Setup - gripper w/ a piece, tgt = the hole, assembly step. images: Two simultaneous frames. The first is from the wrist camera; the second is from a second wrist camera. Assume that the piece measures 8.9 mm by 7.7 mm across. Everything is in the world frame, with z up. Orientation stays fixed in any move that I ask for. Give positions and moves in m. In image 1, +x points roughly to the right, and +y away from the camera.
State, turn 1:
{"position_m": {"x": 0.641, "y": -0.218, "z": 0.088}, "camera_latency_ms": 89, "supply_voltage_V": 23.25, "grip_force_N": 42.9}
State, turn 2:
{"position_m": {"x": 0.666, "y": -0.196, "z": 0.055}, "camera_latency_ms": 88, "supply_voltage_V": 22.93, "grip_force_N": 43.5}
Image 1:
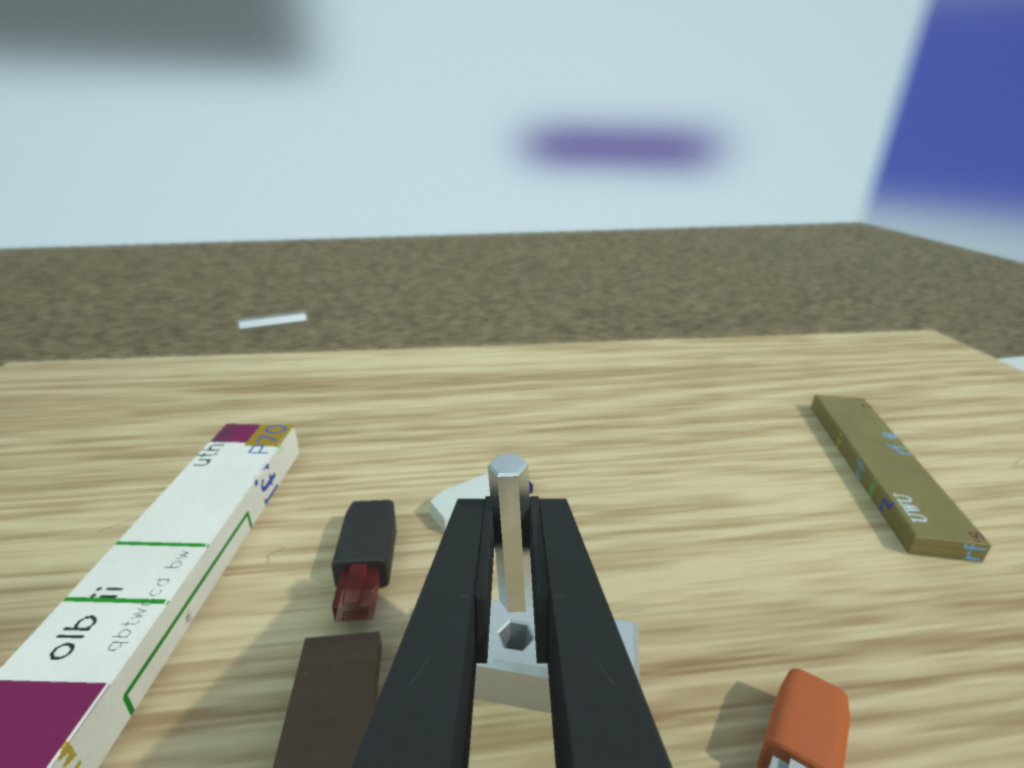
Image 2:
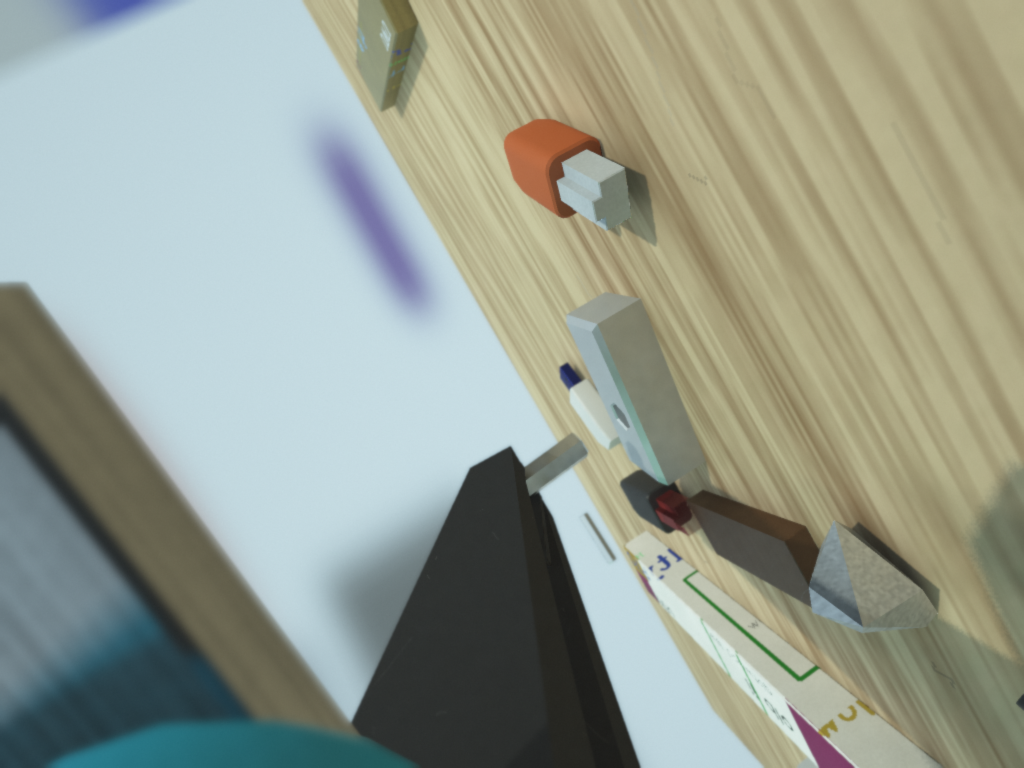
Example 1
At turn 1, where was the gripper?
{"x": 0.641, "y": -0.218, "z": 0.088}
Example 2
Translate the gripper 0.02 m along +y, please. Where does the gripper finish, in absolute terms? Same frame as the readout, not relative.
{"x": 0.666, "y": -0.176, "z": 0.055}
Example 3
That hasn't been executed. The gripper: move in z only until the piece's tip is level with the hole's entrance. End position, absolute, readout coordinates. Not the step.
{"x": 0.666, "y": -0.196, "z": 0.040}
